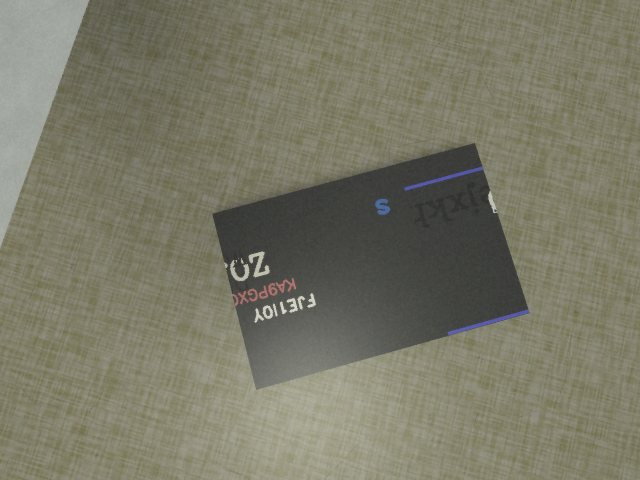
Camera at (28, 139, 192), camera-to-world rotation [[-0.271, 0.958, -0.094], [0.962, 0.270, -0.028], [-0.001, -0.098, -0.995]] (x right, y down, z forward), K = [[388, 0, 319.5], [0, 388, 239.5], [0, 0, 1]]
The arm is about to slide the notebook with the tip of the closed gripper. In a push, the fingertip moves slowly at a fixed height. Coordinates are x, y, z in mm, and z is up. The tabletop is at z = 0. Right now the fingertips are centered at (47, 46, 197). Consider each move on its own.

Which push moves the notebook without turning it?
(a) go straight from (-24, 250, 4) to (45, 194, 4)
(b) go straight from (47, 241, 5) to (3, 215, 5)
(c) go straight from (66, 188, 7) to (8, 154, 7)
(c)

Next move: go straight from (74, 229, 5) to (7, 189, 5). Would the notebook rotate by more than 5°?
Yes

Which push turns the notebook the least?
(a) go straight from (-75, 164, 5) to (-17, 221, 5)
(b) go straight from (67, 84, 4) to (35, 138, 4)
(b)

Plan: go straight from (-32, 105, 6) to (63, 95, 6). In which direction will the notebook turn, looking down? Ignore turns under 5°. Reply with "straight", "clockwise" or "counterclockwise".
counterclockwise

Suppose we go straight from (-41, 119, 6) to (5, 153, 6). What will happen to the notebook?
It slides along with almost no turn.

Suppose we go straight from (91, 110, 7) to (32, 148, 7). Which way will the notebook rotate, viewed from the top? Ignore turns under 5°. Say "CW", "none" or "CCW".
none

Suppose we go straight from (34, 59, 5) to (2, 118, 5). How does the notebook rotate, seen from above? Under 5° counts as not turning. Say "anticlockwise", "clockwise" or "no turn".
clockwise

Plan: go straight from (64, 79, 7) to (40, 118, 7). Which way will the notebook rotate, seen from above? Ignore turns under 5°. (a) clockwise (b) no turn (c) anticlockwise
b

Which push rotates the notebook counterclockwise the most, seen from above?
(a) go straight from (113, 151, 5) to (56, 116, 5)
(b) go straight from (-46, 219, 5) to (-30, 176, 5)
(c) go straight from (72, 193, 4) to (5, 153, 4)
(b)
